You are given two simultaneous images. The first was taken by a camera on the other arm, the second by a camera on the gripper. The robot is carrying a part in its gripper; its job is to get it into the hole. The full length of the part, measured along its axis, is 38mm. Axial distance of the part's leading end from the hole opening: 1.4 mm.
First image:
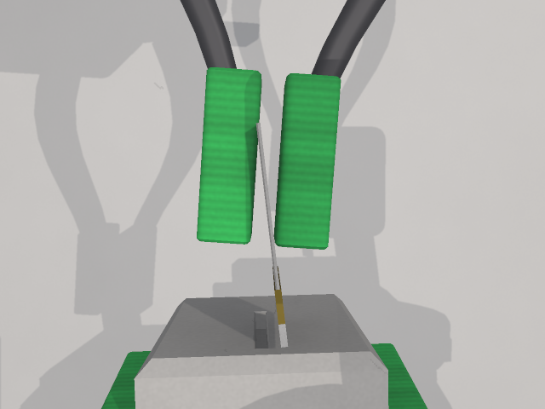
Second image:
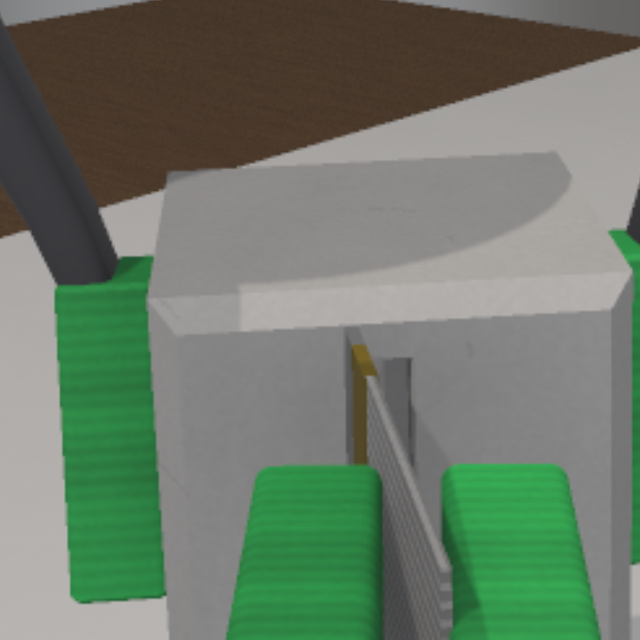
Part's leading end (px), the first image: [282, 327]
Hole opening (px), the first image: [261, 327]
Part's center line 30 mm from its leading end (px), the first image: [264, 173]
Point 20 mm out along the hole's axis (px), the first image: [258, 229]
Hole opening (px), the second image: [401, 491]
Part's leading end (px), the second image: [353, 453]
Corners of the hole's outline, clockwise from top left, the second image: [383, 361], [410, 360], [417, 616], [391, 618]
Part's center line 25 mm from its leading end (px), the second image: [407, 616]
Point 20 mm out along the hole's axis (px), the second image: [424, 621]
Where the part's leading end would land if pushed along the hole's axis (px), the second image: [352, 445]
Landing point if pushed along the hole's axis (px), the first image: [282, 334]
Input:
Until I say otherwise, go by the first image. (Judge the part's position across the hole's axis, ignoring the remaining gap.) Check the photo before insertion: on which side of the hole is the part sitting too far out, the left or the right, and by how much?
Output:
The right, 4.2 mm
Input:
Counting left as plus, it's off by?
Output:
-4.2 mm
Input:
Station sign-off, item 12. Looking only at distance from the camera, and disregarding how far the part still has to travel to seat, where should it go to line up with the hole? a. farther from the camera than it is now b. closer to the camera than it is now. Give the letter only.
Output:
a
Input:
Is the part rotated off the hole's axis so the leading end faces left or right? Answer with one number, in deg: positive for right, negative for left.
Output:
5
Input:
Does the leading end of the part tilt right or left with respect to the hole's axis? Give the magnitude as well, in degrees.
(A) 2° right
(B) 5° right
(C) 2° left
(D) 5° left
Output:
B
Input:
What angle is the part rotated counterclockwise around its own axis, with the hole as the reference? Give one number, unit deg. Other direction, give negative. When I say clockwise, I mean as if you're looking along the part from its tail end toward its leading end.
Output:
-1
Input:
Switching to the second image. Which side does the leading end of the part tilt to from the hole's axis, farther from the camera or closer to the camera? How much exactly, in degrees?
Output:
Closer, 1°
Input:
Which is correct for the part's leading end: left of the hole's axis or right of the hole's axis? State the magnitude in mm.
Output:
Left, 3.6 mm
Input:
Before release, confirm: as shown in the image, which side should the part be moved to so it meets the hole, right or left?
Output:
Right
